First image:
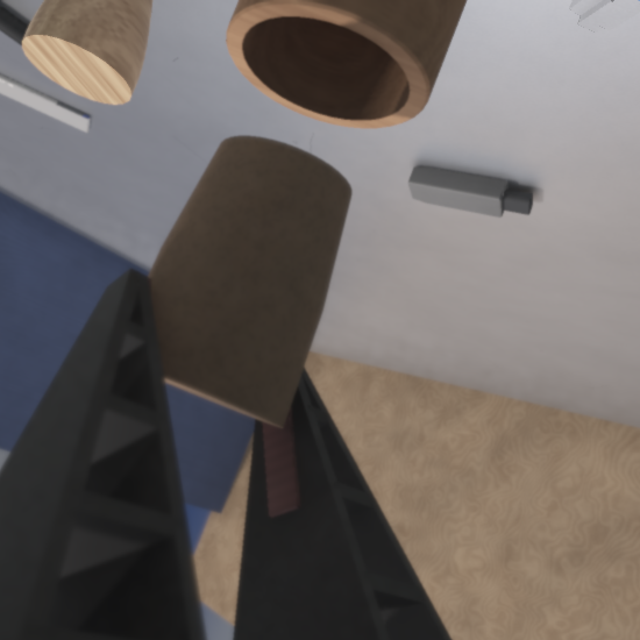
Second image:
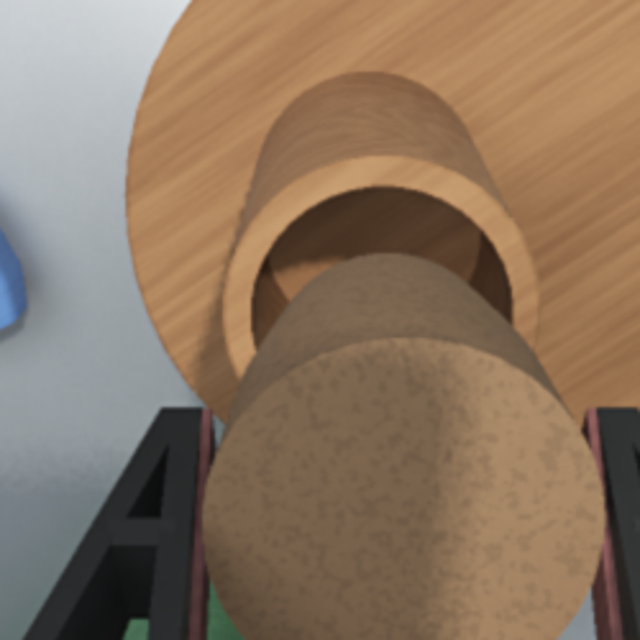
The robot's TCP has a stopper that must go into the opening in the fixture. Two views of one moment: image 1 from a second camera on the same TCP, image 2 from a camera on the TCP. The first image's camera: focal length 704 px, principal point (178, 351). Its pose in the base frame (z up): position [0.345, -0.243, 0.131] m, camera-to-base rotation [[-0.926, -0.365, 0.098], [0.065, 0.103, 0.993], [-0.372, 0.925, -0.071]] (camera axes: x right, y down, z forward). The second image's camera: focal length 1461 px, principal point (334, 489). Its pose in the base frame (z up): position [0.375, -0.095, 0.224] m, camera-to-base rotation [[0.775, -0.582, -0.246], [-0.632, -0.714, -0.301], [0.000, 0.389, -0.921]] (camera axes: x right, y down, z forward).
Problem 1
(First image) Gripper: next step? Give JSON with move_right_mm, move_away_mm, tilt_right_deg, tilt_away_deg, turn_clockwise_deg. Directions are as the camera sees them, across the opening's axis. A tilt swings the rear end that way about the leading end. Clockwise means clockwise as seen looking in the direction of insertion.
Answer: {"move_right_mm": -0.1, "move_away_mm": -0.1, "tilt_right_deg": 0, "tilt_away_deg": 0, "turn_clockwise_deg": 0}

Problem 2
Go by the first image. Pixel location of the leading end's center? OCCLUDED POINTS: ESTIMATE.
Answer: (284, 172)

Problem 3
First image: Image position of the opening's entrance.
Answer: (323, 73)

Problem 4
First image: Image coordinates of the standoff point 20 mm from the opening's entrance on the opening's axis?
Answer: (278, 185)

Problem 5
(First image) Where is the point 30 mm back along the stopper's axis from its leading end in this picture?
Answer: (215, 344)

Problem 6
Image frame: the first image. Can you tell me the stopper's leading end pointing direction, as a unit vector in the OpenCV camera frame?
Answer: [0.38, -0.92, 0.07]

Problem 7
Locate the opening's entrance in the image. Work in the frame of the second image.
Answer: (381, 317)

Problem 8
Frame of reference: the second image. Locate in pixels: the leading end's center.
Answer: (385, 368)

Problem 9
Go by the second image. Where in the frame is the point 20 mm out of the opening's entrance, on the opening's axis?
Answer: (388, 376)

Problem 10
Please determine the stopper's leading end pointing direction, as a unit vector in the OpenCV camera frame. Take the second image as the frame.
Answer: [0.00, -0.38, 0.92]

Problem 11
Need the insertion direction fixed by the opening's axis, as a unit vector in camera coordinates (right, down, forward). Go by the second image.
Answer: [0.00, -0.39, 0.92]

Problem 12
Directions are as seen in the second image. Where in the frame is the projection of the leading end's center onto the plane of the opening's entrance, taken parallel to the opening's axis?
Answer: (380, 317)

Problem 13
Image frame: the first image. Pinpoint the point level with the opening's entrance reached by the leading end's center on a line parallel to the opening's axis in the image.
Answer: (323, 74)
